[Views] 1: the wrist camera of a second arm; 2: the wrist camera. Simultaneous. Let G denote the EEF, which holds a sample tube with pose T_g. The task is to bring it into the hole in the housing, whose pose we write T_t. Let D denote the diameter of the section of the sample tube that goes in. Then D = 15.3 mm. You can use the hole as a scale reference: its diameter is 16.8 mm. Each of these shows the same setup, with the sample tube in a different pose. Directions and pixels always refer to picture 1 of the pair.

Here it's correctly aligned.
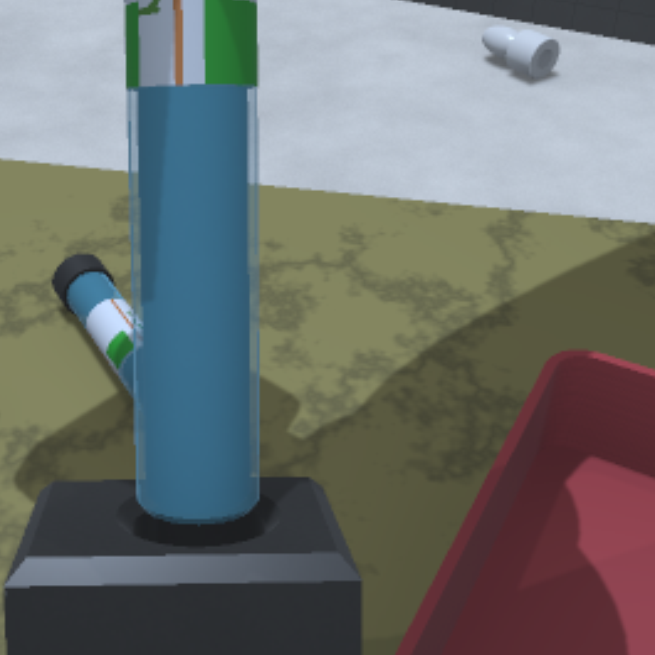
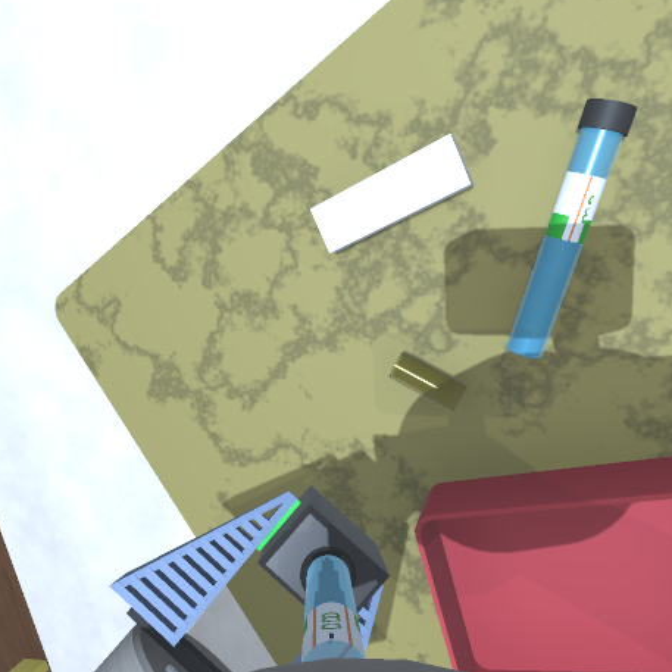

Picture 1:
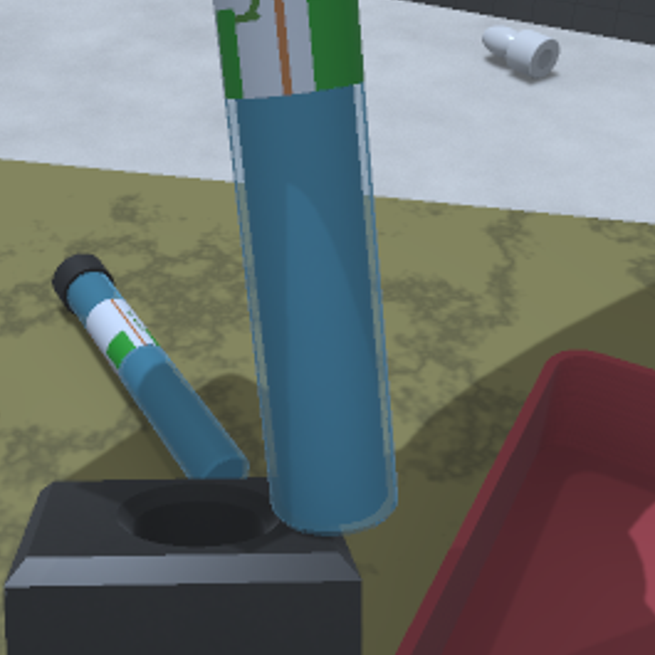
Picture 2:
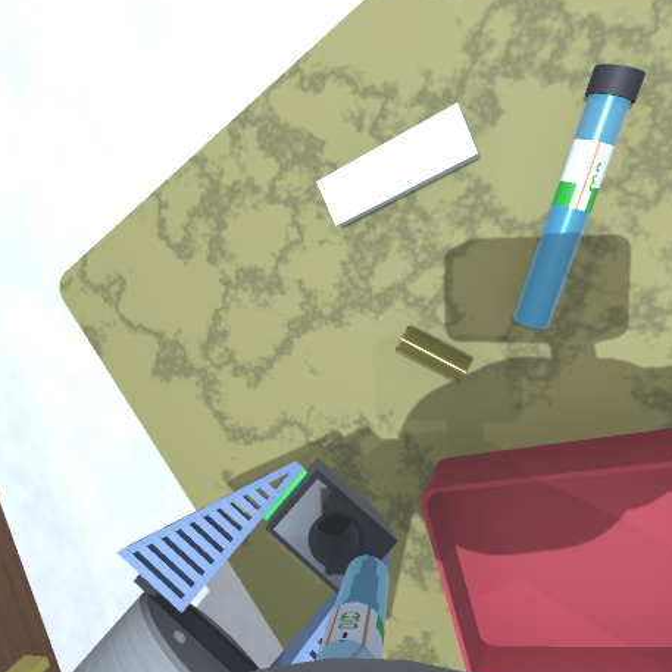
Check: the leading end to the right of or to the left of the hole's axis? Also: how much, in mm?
Right, 16.7 mm

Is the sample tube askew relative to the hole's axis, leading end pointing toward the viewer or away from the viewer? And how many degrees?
Away, 6 degrees
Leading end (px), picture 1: [334, 507]
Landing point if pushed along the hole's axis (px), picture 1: [334, 516]

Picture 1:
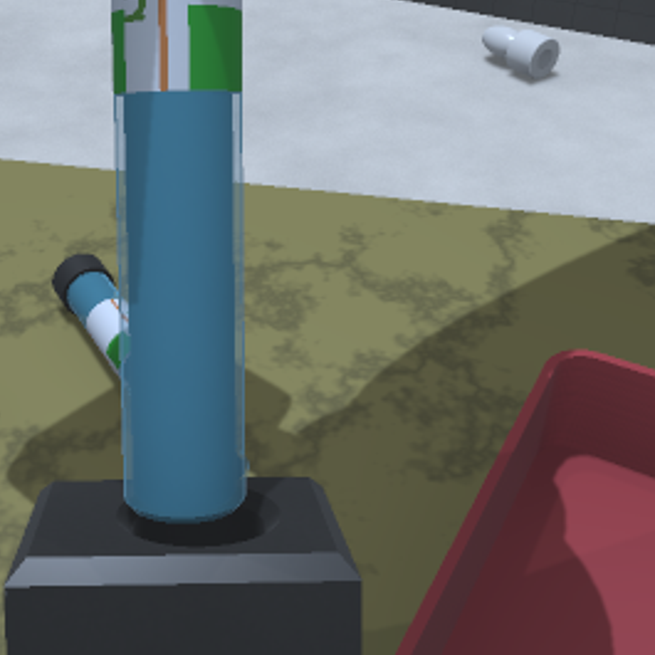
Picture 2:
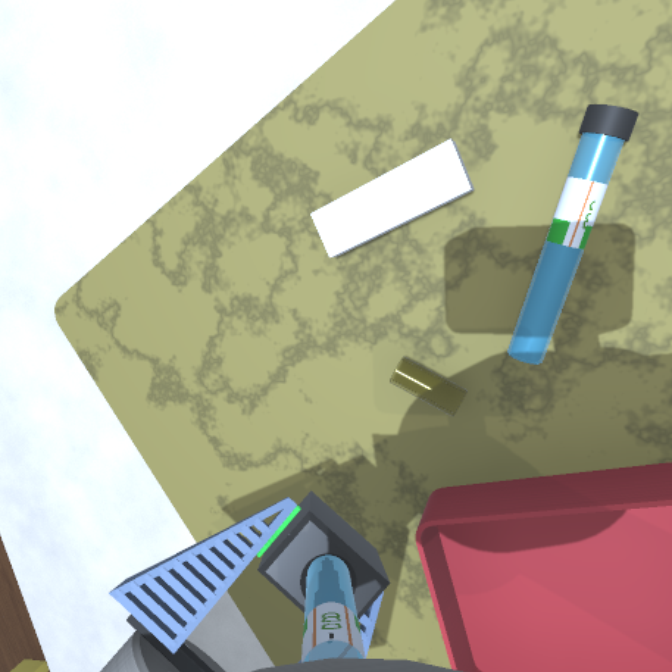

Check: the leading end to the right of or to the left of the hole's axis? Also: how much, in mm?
Left, 1.7 mm

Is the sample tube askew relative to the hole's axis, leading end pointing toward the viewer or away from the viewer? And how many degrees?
0 degrees
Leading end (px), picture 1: [184, 501]
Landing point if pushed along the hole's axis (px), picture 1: [184, 507]

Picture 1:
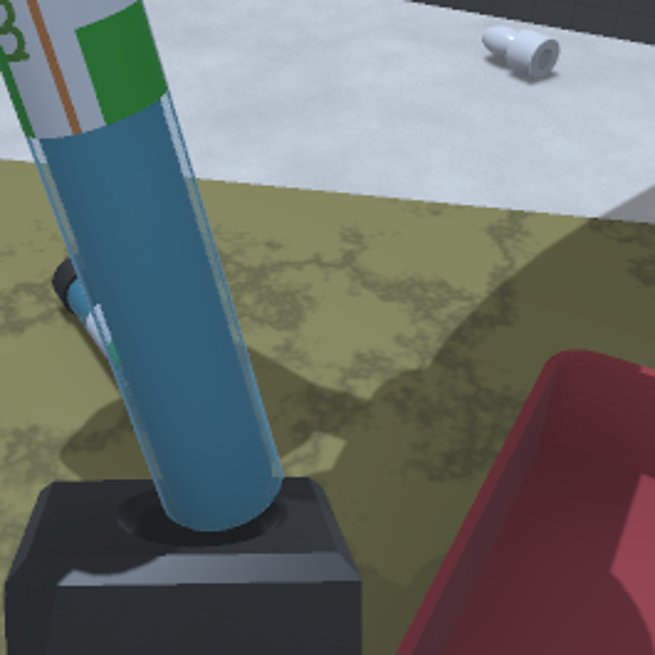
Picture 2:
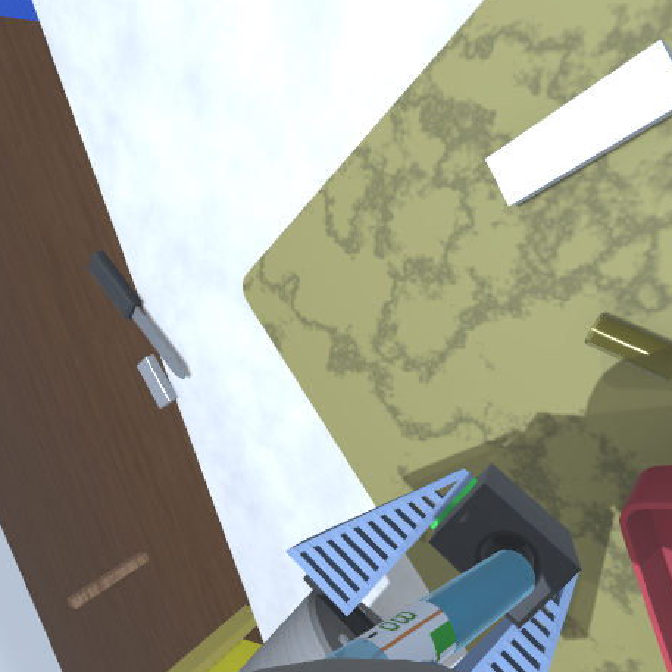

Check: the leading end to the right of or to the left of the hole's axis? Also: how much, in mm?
Right, 3.2 mm

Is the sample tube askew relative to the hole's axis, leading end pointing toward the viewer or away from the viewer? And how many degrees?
Away, 19 degrees
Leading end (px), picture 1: [223, 491]
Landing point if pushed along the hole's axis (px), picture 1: [224, 513]

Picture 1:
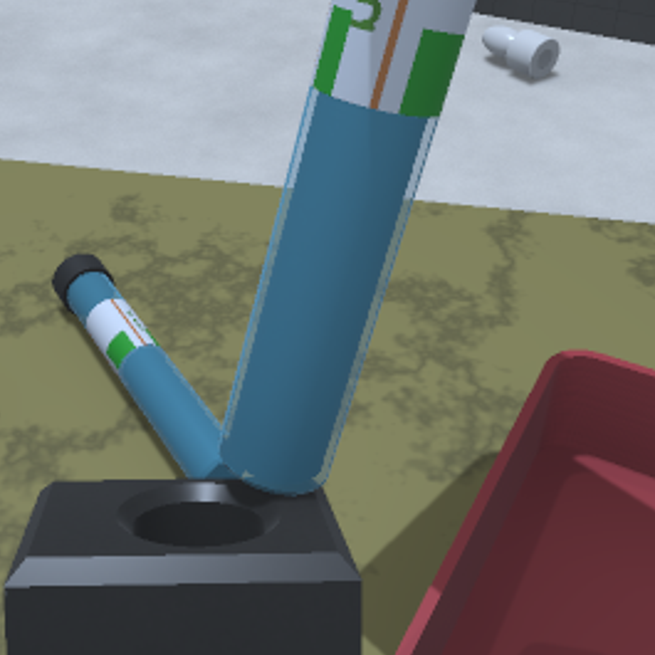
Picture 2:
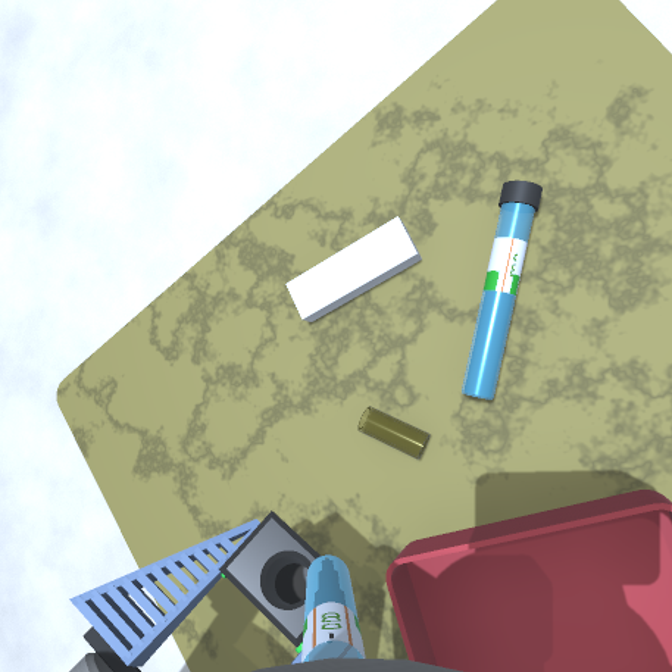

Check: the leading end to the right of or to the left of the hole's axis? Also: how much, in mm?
Right, 9.5 mm

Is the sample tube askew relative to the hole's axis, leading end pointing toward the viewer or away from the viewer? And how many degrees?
Away, 13 degrees
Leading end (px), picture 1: [271, 464]
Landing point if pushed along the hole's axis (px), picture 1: [271, 480]
